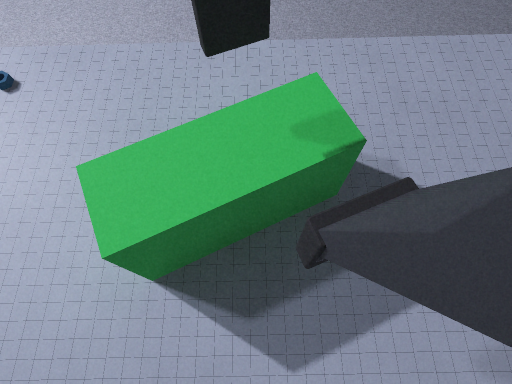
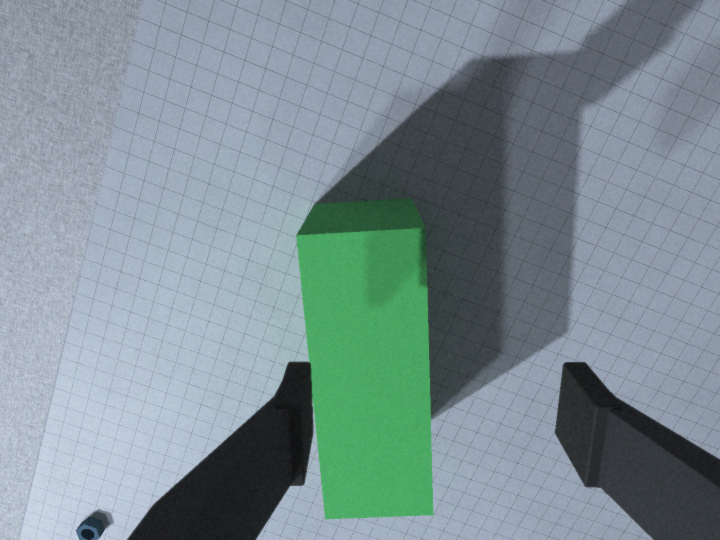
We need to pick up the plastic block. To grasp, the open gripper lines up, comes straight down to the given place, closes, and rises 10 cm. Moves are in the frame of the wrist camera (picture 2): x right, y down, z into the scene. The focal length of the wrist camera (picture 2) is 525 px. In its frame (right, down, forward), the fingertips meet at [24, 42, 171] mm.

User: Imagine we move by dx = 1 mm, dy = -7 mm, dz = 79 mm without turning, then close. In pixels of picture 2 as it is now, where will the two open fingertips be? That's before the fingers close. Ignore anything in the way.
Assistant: [329, 344] and [496, 344]

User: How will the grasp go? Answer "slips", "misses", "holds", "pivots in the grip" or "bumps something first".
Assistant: bumps something first
